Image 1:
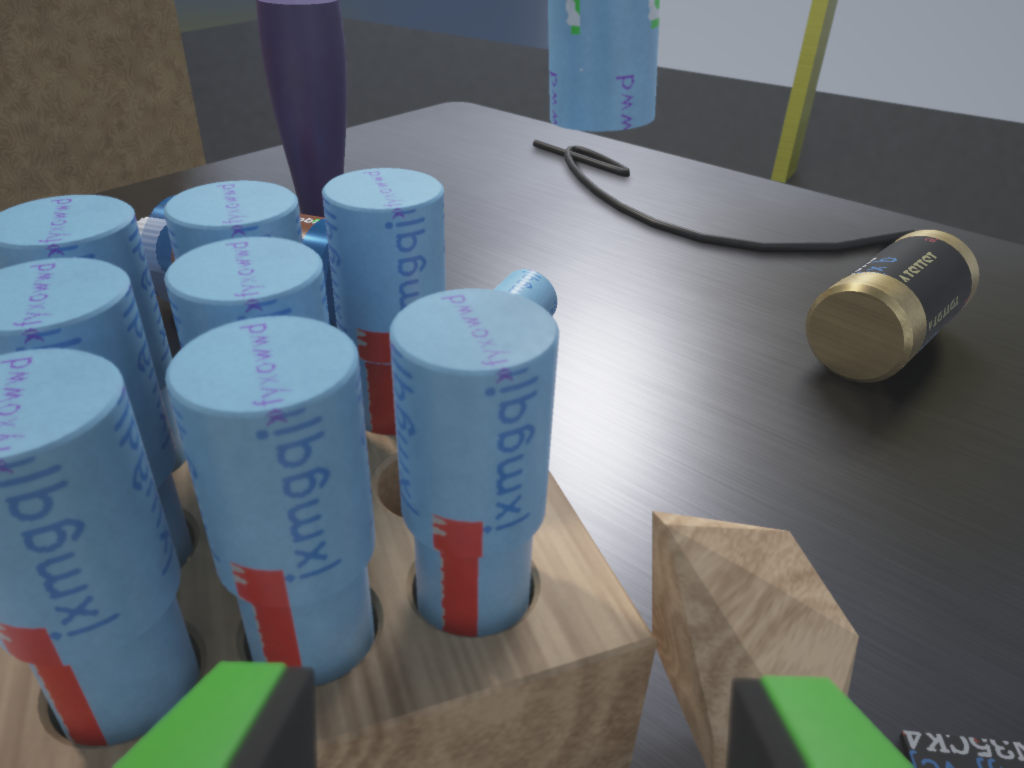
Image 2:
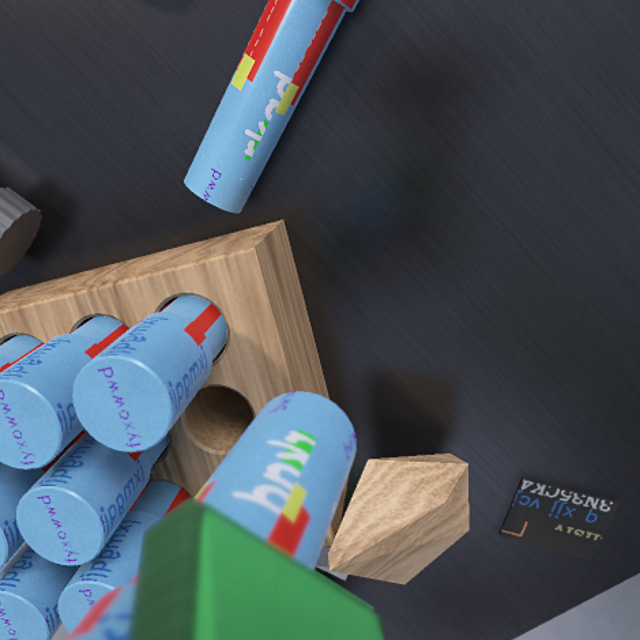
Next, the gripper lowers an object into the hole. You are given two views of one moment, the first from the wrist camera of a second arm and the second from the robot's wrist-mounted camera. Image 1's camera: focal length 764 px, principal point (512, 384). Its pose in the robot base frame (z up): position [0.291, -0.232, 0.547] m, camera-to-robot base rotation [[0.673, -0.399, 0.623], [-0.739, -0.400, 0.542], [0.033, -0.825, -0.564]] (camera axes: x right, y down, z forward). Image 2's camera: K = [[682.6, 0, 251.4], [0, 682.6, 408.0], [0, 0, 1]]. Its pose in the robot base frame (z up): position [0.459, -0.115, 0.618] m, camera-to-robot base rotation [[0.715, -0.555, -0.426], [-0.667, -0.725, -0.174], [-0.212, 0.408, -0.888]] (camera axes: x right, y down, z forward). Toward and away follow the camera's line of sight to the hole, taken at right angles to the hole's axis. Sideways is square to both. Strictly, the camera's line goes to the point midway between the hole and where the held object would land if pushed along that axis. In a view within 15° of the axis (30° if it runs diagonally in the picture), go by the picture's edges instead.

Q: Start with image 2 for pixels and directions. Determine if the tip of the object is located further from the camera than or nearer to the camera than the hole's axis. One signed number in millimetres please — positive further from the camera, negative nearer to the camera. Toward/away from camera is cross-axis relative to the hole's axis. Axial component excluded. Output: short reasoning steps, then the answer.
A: Image 2: tip at (303, 441), hole at (218, 420)
Image 1: tip at (602, 118), hole at (430, 480)
Let g be the gap along the axis, d the offset away from image 2's camera, and s the offset to the right in image 2
s ≈ 19.2 mm
In image 2 it looks -4.8 mm out along the axis: 0.49 g + 0.87 d - 0.09 s = -4.8
In image 1 it looks 65.1 mm out along the axis: 0.75 g - 0.6 d - 0.28 s = 65.1
Solving: g = 62.8 mm, d = -38.9 mm
=> -38.9
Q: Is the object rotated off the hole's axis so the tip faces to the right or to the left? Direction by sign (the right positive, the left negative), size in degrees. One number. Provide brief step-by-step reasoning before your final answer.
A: Tip at (303, 441)
30 mm back along its center line: (258, 525)
If it were straight, that would be at (273, 535)
The difference has a component of 18.4 px to the left
At about 6.97 px/mm, that's 18.4 / 6.97 = 2.6 mm
Its back end leans asin(2.6 / 30) = 5° that way, so its tip points to the right
=> 5
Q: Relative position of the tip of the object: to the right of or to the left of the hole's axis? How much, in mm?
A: 19.2 mm right
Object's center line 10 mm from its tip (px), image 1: (602, 60)
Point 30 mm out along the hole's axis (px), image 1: (425, 351)
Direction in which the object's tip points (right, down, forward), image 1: [0.05, 0.85, 0.53]
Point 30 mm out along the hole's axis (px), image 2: (187, 470)
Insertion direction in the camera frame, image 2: [0.21, -0.41, 0.89]
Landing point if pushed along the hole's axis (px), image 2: (338, 334)
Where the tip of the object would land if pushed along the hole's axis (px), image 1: (575, 393)
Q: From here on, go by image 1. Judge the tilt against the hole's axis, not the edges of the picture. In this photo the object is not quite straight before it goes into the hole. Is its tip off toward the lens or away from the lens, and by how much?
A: Toward the lens, 2°
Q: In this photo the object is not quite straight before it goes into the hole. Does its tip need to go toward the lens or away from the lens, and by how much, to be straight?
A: Away from the lens, 2°
